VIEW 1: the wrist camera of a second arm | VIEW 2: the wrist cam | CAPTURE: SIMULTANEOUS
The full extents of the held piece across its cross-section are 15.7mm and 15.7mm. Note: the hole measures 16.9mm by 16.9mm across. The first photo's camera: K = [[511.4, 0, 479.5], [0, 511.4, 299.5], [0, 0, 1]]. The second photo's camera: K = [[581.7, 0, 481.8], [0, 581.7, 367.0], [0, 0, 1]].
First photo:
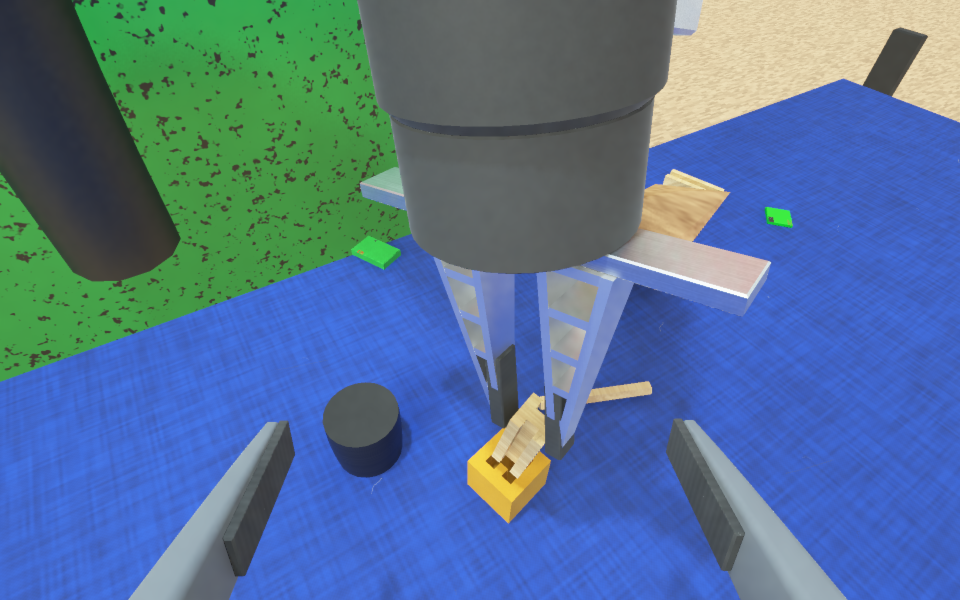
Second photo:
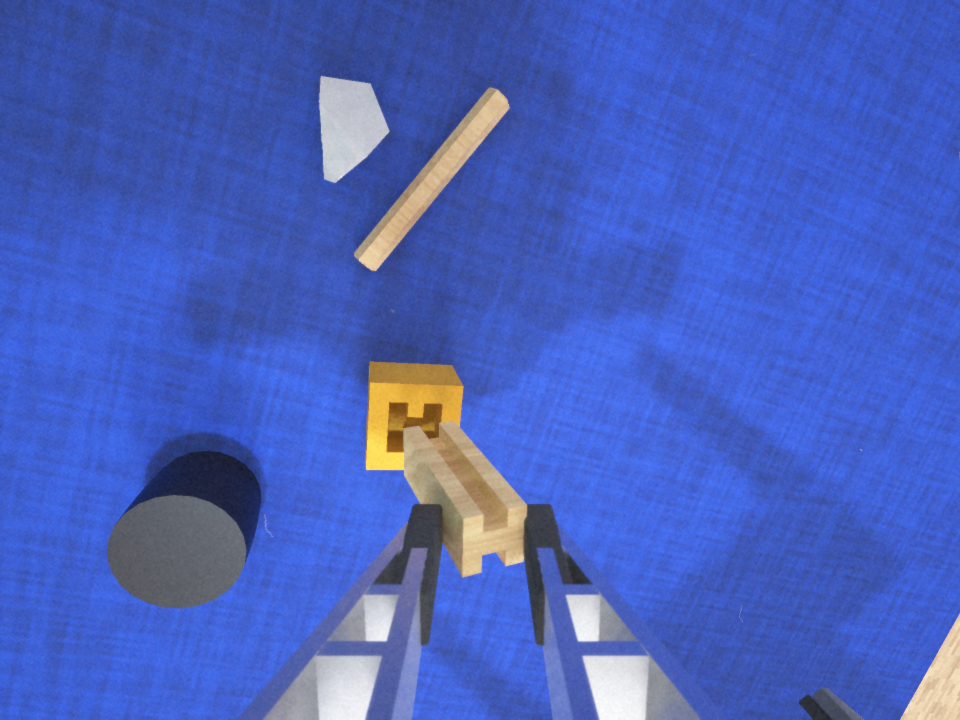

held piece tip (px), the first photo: [514, 454]
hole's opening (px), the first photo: [509, 460]
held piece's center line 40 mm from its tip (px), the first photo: [533, 425]
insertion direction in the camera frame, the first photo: [-0.02, 0.70, 0.71]
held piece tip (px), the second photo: [429, 448]
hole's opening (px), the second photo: [414, 428]
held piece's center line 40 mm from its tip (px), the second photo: [480, 521]
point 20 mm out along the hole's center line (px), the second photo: [420, 453]
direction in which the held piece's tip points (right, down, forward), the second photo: [-0.39, -0.32, 0.86]
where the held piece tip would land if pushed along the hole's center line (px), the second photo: [424, 432]
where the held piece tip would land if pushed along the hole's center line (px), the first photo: [512, 467]
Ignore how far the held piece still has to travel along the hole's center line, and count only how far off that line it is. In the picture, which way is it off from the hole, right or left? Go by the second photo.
right
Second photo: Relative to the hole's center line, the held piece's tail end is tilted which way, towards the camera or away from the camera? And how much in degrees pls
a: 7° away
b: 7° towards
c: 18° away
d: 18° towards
a
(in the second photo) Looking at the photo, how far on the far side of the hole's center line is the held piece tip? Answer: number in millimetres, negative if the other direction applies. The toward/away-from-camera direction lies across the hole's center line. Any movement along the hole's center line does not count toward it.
2.2
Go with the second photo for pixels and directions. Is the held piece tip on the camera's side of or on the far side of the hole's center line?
far side
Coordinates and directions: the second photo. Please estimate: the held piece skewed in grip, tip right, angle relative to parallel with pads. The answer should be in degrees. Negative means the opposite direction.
-23
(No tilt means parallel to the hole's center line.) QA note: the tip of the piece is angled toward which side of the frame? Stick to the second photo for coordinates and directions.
Left
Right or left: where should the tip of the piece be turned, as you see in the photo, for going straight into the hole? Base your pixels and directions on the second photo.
right
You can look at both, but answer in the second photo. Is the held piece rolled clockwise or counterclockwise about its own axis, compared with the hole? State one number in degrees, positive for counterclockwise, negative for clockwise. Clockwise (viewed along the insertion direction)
5
